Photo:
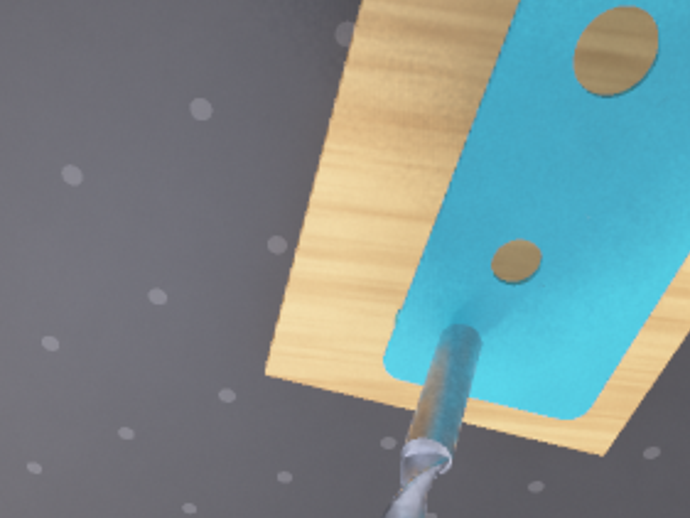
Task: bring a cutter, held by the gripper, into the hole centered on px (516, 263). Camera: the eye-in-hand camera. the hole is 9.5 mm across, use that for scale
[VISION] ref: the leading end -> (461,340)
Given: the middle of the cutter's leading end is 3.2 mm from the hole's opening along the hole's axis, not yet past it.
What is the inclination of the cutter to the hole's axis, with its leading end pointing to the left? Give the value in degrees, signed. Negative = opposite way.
-14
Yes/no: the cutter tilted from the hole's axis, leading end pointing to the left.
no
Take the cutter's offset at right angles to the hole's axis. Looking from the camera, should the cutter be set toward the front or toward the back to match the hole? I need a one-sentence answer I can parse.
It should be set toward the front.
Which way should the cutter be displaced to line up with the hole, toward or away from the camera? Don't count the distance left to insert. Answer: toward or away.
toward
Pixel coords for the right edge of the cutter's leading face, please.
(478,338)
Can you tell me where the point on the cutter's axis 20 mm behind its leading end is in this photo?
(442,401)
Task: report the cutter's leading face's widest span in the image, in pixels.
35
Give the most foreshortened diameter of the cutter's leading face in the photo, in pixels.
29
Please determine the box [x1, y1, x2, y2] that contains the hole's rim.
[491, 239, 542, 285]
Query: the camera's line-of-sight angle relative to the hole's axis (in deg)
30
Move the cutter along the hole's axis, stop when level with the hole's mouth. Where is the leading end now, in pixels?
(459,330)
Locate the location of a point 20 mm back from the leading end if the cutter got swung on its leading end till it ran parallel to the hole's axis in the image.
(469,402)
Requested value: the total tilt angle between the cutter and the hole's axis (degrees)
14
